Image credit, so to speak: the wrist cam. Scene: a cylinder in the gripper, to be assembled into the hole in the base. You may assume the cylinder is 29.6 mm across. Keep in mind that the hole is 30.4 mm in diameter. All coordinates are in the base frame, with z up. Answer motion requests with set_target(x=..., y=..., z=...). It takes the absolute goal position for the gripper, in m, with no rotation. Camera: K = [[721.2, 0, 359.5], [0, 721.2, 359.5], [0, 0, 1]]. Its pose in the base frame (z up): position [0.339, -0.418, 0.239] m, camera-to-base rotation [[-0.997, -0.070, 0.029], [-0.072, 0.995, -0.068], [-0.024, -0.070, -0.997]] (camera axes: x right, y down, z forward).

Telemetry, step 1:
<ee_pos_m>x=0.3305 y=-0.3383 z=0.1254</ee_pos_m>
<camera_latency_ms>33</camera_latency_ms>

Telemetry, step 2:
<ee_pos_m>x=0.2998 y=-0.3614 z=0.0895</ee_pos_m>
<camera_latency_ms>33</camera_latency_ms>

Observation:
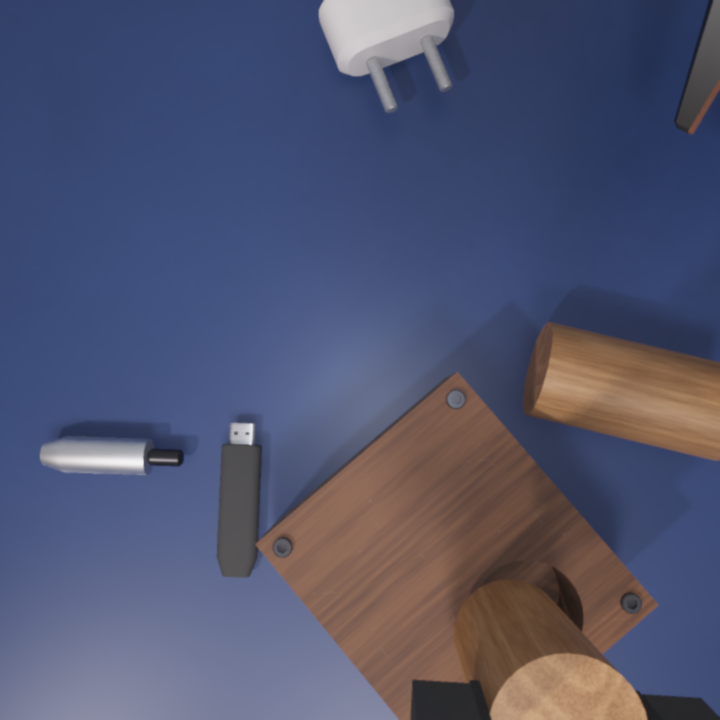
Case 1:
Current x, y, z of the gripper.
x=0.2998 y=-0.3614 z=0.0895

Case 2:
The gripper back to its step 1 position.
set_target(x=0.3305, y=-0.3383, z=0.1254)

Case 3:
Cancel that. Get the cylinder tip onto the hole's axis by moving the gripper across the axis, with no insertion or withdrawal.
set_target(x=0.2938, y=-0.3651, z=0.0895)

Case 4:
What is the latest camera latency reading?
33 ms

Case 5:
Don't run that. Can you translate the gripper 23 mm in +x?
set_target(x=0.3228, y=-0.3614, z=0.0895)
